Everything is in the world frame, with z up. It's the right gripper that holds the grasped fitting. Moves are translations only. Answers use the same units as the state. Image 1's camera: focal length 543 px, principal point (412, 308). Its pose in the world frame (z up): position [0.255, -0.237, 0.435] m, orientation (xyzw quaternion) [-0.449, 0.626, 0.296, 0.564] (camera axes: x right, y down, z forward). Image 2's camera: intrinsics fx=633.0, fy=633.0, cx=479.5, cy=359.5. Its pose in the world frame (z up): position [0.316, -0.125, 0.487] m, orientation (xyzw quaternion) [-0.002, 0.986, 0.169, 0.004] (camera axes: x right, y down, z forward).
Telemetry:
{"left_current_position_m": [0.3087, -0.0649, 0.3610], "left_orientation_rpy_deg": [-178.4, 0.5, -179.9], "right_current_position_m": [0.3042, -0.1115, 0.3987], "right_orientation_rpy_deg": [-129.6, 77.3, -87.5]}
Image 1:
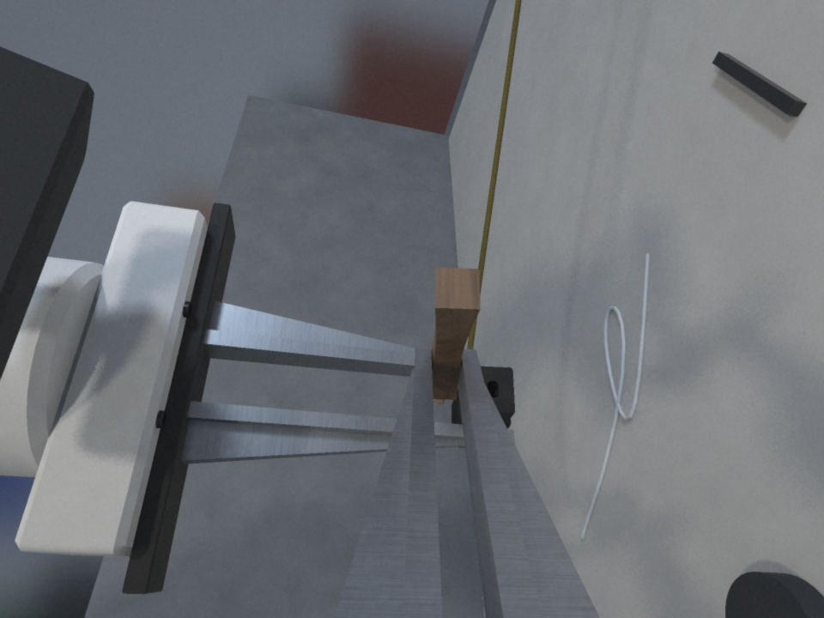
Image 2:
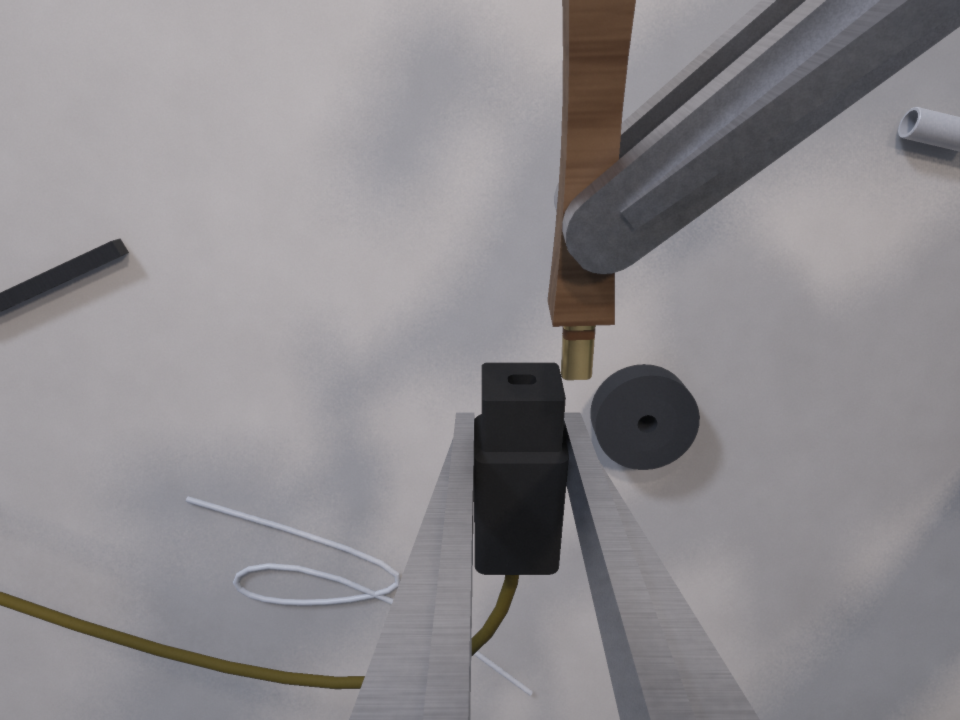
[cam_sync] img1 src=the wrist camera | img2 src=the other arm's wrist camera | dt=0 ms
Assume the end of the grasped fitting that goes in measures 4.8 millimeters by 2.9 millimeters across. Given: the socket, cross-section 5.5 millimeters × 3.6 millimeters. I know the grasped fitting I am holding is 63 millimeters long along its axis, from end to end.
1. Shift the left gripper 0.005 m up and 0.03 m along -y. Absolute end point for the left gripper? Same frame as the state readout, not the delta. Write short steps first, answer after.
Now at [0.3087, -0.0649, 0.3610]
Move by [0.0000, -0.0300, 0.0050]
x: 0.3087 + 0.0000 = 0.3087
y: -0.0649 - 0.0300 = -0.0949
z: 0.3610 + 0.0050 = 0.3660
Answer: [0.3087, -0.0949, 0.3660]
